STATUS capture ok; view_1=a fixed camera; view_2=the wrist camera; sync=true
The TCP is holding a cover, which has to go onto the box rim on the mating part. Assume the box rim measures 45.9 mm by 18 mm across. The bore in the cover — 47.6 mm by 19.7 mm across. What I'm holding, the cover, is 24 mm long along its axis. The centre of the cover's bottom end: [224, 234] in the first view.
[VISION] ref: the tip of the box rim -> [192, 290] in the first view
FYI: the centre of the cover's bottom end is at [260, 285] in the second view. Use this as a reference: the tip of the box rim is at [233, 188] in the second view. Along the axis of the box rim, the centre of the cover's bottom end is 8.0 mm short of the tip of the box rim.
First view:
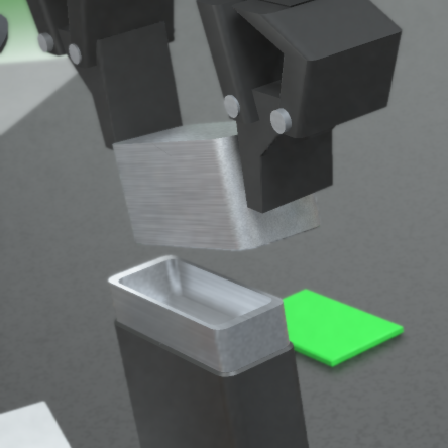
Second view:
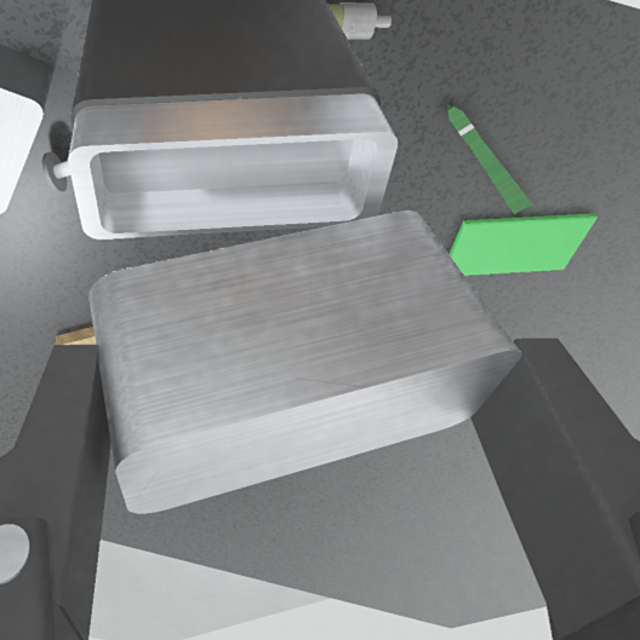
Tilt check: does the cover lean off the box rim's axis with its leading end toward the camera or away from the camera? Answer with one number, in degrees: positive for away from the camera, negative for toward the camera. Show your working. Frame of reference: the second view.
If it were straight, the cover would be seen about 52° from end-on
It's seen about 58° from end-on
Its tail end leans 58 - 52 = 6° away from the camera, so its leading end points toward the camera
=> -6
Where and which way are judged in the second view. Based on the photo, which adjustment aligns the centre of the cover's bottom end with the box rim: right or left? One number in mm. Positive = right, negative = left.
-1.4
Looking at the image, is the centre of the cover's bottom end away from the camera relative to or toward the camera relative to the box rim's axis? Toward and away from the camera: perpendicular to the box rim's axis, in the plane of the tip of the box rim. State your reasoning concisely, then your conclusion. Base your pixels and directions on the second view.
The second view: leading end at [260, 285], box rim at [233, 188]
The first view: leading end at [224, 234], box rim at [192, 290]
Let g be the gap along the axis, d the offset away from the second view's camera, and s the offset to the right in the second view
s ≈ 1.4 mm
In the second view it looks 15.1 mm out along the axis: 0.66 g + 0.75 d - 0.01 s = 15.1
In the first view it looks 11.0 mm out along the axis: 0.92 g + 0.24 d + 0.3 s = 11.0
Solving: g = 8.1 mm, d = 13.0 mm
=> Away
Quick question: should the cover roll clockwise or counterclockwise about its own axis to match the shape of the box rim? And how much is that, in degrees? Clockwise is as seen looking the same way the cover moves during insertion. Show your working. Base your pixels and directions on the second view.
Across its leading end, its midline runs from [95, 322] to [408, 251]
Matched to the box rim, that would run from [95, 322] to [408, 252]
So it's rolled about 0°
=> 0°
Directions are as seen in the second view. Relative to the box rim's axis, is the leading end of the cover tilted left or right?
Left
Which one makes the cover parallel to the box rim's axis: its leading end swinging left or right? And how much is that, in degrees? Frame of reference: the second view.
Right, 10°
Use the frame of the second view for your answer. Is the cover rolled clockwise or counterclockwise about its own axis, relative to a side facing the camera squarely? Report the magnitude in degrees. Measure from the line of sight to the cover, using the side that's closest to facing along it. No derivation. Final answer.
Clockwise, 17°
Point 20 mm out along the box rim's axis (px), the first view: [177, 204]
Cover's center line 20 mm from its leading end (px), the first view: [205, 147]
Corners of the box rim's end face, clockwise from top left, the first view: [104, 279], [169, 253], [288, 301], [218, 332]
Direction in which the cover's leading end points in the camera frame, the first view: [0.19, 0.96, 0.22]
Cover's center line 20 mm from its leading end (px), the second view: [311, 408]
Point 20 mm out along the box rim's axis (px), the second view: [252, 297]
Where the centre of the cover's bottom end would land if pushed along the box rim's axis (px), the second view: [253, 247]
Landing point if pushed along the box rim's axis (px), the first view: [230, 266]
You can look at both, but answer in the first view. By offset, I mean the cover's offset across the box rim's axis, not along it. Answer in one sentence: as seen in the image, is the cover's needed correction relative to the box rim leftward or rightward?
Its needed correction is leftward.
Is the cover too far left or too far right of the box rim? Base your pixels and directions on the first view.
right
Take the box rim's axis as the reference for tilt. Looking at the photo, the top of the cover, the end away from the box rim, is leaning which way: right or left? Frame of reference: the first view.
left
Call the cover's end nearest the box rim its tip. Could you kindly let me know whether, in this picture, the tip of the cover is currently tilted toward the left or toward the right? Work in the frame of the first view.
The tip is tilted toward the right.
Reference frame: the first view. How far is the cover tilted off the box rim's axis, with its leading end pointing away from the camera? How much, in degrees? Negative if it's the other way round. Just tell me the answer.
-11
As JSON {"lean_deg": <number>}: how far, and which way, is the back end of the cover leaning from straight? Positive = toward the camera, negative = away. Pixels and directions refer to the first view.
{"lean_deg": -11}
